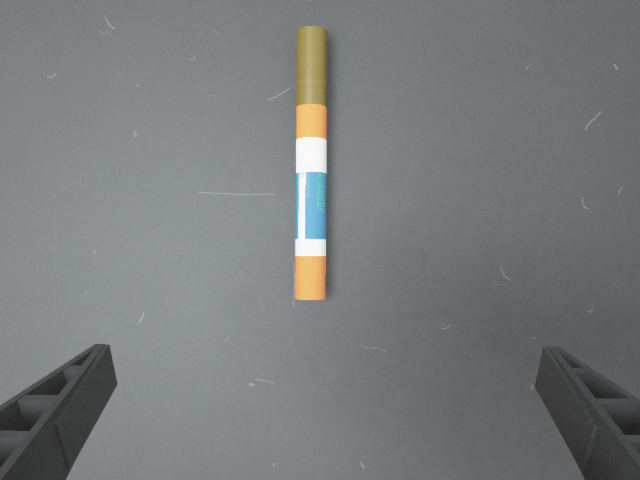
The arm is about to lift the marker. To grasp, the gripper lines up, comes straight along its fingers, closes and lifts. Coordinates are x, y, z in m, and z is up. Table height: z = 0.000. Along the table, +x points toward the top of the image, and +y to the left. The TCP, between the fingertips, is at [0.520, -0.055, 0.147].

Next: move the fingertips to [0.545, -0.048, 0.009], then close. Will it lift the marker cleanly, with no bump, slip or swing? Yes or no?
Yes

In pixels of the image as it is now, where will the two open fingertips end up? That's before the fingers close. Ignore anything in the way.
[209, 254] and [414, 255]

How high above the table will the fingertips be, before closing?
0.009 m

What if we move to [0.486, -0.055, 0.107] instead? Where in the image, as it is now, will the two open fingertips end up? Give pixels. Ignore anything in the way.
[163, 438] and [487, 440]

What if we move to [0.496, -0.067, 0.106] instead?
[200, 408] and [524, 410]
